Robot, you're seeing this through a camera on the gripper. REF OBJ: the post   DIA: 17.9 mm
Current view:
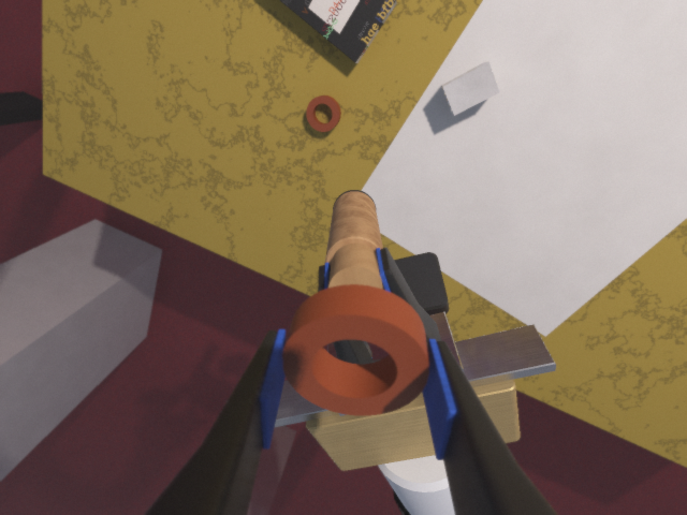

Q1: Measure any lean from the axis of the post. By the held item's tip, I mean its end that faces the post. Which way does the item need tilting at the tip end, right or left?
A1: Left
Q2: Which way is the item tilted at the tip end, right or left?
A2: Right
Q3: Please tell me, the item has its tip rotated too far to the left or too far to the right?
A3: Too far to the right.
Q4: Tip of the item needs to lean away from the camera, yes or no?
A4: Yes
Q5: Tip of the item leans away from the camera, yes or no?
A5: No
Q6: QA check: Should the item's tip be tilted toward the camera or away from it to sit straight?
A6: The tip should be tilted 8° away from the camera.
